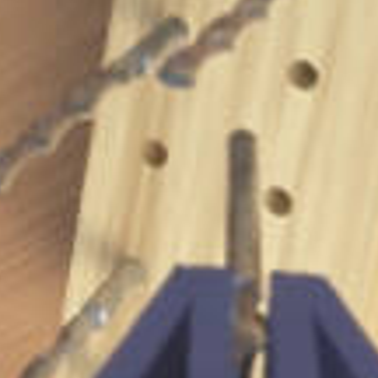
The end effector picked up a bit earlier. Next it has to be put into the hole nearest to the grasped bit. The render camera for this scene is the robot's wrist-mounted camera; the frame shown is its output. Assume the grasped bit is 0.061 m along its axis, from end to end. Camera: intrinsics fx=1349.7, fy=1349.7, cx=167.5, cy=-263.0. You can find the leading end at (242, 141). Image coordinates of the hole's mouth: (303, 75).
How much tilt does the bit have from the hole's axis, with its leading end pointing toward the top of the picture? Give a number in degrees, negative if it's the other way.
5
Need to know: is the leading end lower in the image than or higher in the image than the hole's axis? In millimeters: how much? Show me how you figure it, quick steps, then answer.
Leading end at (242, 141), hole at (303, 75)
Gap along the axis ≈ 19.6 mm
Pushed straight in, it lands at (300, 77)
Its miss has a component of 3.3 px toward the bottom of the picture
Scale that way ≈ 7.74 px/mm
Offset = 3.3 / 7.74 = 0.4 mm
Final answer: 0.4 mm lower
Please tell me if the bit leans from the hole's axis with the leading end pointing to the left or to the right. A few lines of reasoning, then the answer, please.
Leading end at (242, 141)
30 mm back along its center line: (243, 316)
If it were straight, that would be at (121, 275)
The difference has a component of 116.2 px to the right
At about 10.55 px/mm, that's 116.2 / 10.55 = 11.0 mm
Its rear end leans asin(11.0 / 30) = 22° that way, so its leading end points to the left
Final answer: Left
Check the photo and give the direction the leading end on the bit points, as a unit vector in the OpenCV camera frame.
[0.05, -0.22, 0.97]
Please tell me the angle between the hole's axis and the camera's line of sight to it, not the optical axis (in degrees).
29
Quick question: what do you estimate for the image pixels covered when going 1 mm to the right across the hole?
7.8
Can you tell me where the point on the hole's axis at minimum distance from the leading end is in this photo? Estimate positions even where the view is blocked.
(245, 138)
